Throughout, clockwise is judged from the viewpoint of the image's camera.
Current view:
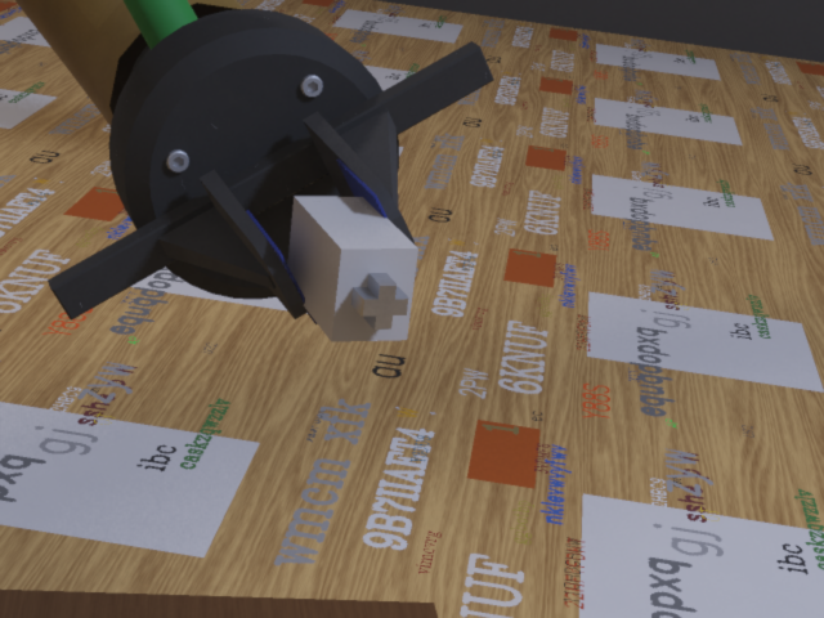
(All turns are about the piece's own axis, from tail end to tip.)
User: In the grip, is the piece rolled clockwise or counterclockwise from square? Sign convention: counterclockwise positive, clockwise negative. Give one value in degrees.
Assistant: -31.6
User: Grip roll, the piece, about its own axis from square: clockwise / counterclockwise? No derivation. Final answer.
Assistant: Clockwise
